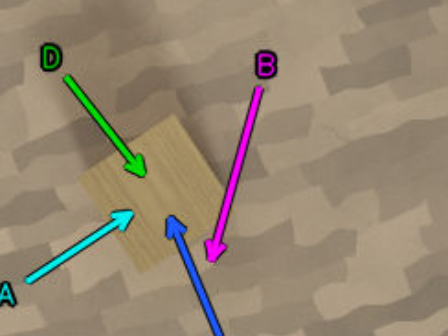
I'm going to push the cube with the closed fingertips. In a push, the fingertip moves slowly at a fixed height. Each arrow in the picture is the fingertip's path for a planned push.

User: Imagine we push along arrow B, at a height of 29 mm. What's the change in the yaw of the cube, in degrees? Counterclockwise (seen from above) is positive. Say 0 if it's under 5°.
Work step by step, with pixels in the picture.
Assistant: The push goes from (258, 89) to (211, 258).
In the picture, it goes mostly down.
The center of mass is at (159, 193).
The push's line passes right of the center of mass.
Pushing down, right of the center of mass, turns it clockwise.
Answer: -35
